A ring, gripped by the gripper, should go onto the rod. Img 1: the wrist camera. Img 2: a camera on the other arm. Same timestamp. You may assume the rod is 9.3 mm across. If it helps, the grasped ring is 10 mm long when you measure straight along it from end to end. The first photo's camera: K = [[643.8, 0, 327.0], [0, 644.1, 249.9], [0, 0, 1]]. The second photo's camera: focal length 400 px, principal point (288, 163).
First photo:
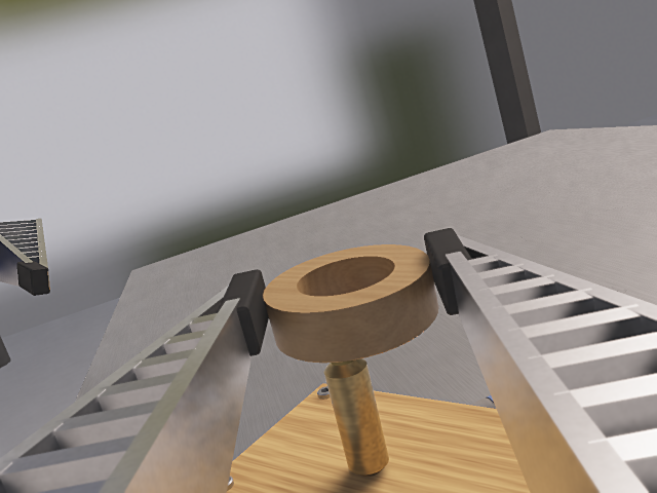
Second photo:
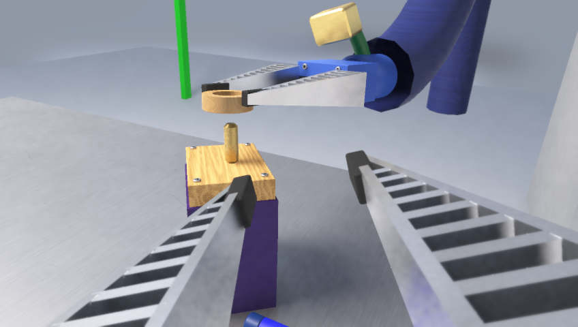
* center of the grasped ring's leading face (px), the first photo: (356, 321)
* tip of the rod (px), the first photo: (343, 359)
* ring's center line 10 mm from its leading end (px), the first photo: (345, 276)
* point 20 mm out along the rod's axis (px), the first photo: (321, 270)
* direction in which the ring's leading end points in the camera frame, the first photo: [0.22, 0.93, 0.29]
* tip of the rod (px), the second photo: (230, 123)
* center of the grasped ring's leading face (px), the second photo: (228, 108)
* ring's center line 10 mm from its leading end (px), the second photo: (227, 93)
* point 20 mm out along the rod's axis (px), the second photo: (229, 93)
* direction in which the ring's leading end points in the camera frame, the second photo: [-0.03, 0.95, 0.31]
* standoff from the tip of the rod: 9 mm
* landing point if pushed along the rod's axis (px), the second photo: (228, 121)
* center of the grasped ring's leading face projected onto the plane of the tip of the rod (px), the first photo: (365, 359)
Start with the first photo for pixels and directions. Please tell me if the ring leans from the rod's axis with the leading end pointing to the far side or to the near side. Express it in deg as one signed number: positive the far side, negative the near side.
1
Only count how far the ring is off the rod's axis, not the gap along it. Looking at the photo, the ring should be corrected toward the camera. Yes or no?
No
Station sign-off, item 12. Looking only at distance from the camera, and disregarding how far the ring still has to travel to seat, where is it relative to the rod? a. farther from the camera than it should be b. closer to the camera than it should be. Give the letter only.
b
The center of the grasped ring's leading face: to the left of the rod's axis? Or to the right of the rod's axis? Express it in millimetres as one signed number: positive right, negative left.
4
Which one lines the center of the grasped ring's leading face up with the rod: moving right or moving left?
left
